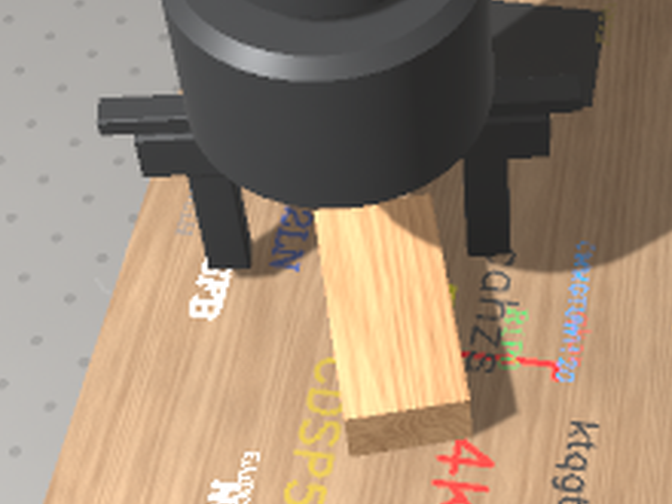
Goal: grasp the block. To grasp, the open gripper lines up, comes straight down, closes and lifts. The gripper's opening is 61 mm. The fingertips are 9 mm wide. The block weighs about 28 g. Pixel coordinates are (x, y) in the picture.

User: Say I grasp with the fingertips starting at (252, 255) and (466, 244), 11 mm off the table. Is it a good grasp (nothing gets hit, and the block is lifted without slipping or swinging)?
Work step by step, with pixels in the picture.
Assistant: Way in: clear.
The fingers overlap it by 9 mm from their tips.
Width at the pads: 35 mm
Once gripped, the pads press on it about 10° from head-on.
Weight: about 28 g
Center of mass: (391, 322), 25 mm horizontally from the middle of where it's gripped
The pads can hold that.
Answer: Yes
